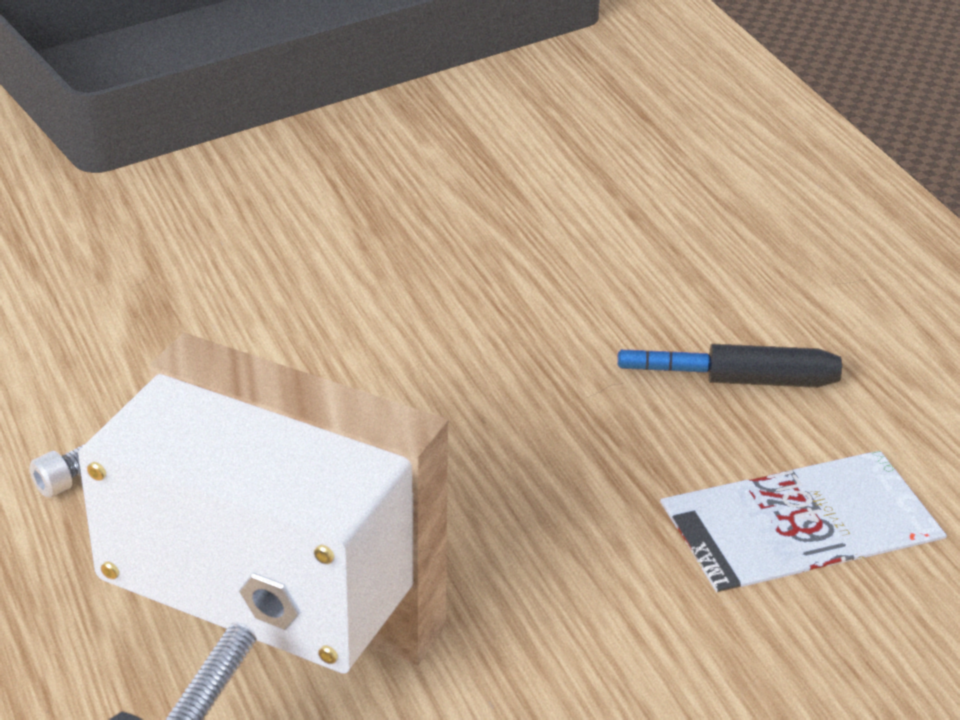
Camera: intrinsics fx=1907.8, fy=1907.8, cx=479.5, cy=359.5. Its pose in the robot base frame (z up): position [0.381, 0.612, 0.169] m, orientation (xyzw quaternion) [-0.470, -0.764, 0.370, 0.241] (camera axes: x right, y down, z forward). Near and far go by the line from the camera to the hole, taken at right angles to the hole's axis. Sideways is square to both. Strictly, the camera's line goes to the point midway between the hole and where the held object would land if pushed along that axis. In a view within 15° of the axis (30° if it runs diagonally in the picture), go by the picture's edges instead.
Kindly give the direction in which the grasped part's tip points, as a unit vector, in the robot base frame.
[-0.98, 0.02, 0.21]
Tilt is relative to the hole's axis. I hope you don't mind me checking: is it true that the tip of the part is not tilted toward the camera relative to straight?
No
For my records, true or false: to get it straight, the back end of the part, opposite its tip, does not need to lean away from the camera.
True
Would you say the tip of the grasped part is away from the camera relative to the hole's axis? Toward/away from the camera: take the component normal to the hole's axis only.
Yes
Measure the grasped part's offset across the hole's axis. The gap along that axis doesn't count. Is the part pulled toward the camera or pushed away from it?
pushed
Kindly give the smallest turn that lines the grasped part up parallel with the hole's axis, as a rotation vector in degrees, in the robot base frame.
[0, -12, 1]
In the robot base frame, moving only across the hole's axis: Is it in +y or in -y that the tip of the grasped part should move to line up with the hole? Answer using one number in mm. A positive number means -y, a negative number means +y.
-1
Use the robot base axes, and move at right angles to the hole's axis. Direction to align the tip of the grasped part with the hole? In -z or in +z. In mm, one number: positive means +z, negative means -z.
1
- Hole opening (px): [268, 603]
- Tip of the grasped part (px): [244, 631]
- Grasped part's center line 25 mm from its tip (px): [189, 712]
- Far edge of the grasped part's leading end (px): [240, 636]
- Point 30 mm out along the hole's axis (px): [202, 683]
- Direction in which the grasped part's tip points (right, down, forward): [0.45, -0.69, 0.57]
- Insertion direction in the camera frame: [0.44, -0.54, 0.72]
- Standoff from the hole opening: 10 mm
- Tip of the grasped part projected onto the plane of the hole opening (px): [265, 606]
